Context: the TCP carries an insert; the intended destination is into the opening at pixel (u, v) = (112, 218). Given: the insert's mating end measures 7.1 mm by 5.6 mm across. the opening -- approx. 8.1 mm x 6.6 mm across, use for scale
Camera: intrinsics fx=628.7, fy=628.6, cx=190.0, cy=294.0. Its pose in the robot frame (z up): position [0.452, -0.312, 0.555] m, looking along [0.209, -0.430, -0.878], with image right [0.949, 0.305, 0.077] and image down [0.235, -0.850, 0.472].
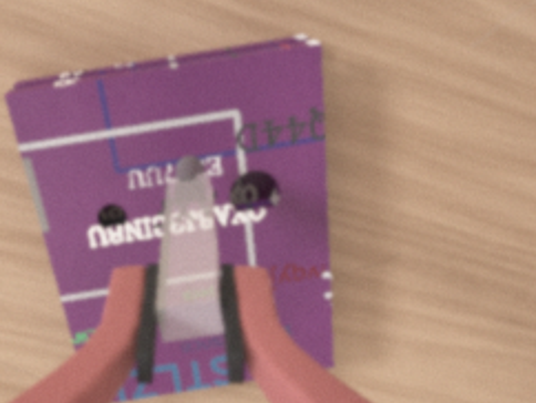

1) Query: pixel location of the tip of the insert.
[190, 169]
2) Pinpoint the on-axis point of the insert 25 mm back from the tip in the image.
[190, 209]
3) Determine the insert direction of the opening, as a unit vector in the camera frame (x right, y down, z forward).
[-0.08, -0.47, 0.88]
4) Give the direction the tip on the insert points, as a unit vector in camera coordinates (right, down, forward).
[0.00, -0.50, 0.86]
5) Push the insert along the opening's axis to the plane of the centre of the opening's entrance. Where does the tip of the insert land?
[187, 157]
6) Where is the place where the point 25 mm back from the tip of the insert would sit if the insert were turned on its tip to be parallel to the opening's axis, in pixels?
[199, 205]
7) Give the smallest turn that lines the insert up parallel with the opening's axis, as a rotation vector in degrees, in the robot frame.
[-3, 4, 0]
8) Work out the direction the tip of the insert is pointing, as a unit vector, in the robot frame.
[0.06, 0.06, -1.00]
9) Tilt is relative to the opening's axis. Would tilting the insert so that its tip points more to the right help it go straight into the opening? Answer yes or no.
no
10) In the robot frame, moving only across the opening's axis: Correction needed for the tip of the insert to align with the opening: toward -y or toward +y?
-y
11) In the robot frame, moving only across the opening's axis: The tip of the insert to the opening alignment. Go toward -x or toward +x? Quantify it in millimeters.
14 mm -x
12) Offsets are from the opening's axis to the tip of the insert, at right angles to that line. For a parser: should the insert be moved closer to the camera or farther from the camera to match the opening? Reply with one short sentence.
It should be moved farther from the camera.
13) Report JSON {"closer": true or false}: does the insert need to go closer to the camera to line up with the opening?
{"closer": false}
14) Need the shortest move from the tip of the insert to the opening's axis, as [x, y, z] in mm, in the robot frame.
[-14.3, -21.6, 0.0]
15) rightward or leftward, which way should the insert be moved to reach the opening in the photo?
leftward
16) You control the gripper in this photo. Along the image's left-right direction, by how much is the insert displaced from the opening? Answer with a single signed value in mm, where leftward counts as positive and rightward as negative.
-21 mm
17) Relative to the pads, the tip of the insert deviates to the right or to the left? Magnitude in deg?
0°
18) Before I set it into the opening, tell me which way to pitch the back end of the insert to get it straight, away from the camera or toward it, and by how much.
Toward the camera by 2°
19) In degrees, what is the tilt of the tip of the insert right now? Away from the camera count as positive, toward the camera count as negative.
-2°
